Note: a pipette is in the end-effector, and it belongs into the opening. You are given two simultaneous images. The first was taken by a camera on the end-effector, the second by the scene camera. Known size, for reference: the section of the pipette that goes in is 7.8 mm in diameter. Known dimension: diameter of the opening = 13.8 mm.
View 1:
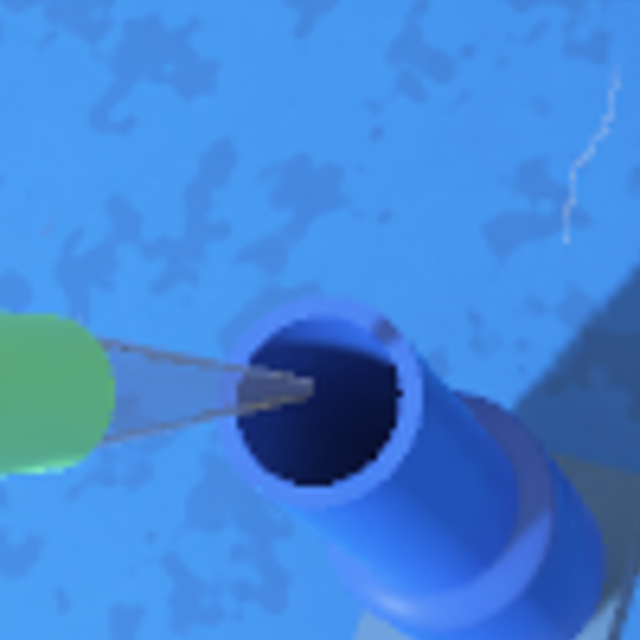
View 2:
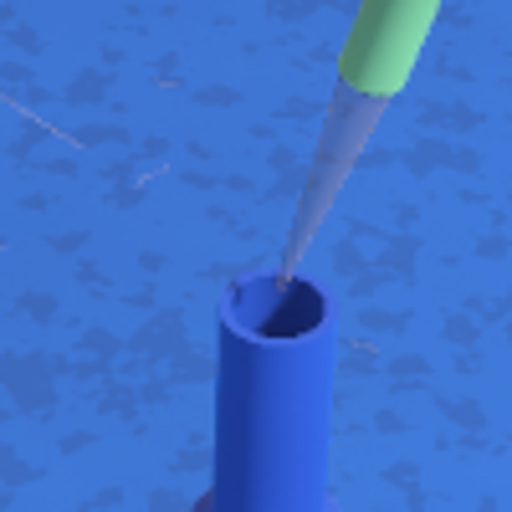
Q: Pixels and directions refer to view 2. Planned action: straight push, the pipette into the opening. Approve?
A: Not yet. Swing the pipette's rear end 15 deg left and 2 deg to the far side, pivoting on its tip. Then push it straight in.
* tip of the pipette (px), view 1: [304, 388]
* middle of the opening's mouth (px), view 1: [317, 400]
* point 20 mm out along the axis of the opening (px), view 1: [242, 334]
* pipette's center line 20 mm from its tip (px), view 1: [197, 389]
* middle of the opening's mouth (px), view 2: [278, 306]
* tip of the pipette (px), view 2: [279, 285]
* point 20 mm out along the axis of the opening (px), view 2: [283, 199]
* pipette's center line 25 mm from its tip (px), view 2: [332, 161]
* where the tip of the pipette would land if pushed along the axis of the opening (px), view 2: [278, 306]
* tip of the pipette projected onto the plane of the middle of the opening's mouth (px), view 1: [318, 400]
